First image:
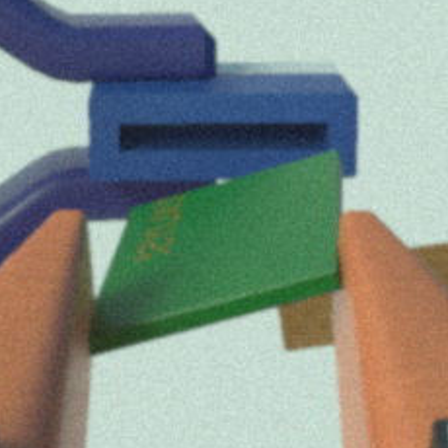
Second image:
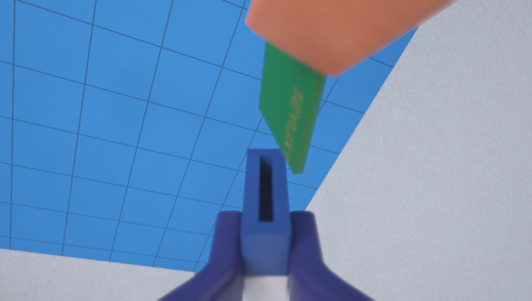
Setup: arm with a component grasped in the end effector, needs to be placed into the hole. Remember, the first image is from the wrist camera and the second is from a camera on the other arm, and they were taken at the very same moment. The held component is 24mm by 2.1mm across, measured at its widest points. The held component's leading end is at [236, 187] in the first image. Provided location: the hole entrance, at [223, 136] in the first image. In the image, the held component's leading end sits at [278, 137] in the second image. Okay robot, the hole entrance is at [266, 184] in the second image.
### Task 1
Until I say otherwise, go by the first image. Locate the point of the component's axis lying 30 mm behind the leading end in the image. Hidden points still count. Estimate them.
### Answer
[211, 305]
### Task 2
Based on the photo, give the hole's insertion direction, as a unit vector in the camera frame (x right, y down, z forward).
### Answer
[-0.05, -0.17, 0.98]
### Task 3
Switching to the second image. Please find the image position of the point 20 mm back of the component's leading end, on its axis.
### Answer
[291, 56]
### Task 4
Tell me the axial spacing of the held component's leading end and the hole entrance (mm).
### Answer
13.2 mm
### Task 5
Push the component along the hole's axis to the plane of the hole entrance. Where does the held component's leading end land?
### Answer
[277, 183]
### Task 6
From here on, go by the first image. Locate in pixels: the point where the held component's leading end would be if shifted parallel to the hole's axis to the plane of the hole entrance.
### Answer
[229, 159]
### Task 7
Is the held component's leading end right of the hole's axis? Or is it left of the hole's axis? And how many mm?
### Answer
right, 0.7 mm
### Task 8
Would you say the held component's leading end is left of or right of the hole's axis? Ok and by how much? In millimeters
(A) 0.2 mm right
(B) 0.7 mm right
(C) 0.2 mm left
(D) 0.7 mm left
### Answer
B
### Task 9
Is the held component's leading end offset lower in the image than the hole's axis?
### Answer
yes
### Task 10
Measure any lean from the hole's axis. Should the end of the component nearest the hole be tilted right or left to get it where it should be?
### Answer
left
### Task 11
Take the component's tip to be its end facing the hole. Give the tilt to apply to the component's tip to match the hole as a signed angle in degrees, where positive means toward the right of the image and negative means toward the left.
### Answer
-8°
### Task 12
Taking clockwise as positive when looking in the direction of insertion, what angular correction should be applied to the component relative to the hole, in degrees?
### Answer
19°
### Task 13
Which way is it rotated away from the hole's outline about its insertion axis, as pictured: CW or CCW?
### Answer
CCW
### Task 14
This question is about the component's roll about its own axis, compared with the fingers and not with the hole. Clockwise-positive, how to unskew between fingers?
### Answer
+19°
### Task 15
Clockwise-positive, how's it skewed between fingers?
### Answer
-19°
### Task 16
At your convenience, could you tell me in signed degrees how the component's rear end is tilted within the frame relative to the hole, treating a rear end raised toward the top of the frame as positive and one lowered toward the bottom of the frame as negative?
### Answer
-6°
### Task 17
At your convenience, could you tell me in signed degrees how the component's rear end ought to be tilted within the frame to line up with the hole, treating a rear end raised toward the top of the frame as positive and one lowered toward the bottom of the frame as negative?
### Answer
+6°
